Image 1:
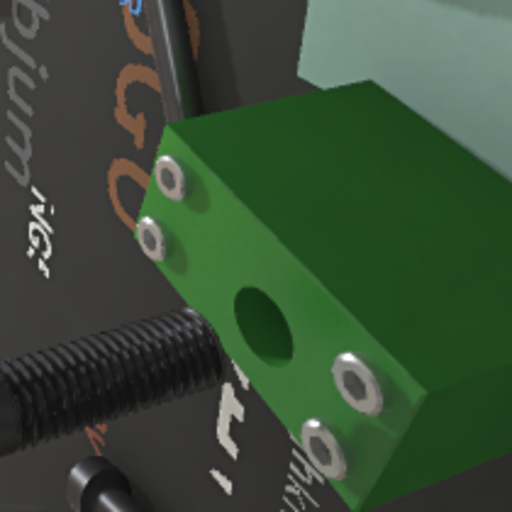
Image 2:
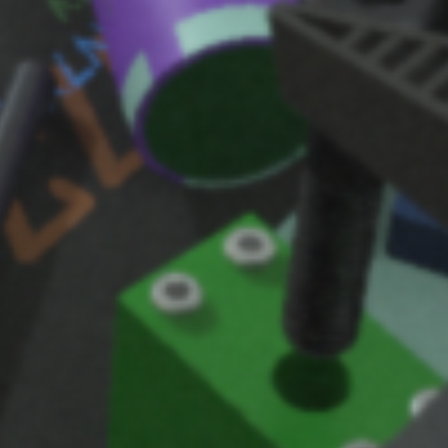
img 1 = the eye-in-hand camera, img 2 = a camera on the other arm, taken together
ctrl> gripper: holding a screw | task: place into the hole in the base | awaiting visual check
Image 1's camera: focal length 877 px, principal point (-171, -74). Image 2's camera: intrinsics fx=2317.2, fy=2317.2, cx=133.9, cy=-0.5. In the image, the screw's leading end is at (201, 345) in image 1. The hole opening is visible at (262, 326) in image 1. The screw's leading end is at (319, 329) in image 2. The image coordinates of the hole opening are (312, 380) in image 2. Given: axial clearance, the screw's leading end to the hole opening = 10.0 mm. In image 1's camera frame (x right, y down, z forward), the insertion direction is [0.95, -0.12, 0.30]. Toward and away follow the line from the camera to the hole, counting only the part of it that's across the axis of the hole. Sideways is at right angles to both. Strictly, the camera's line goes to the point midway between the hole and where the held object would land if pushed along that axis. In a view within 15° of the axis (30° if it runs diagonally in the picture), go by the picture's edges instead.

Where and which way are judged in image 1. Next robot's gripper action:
It's lined up and straight, so guide it straight in.
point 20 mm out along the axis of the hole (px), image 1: (137, 365)
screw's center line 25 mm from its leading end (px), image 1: (34, 397)
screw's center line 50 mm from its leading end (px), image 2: (366, 32)
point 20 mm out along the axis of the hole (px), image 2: (328, 275)
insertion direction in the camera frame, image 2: [-0.05, 0.74, 0.67]
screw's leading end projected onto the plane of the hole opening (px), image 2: (311, 380)
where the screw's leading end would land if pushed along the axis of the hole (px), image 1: (262, 326)
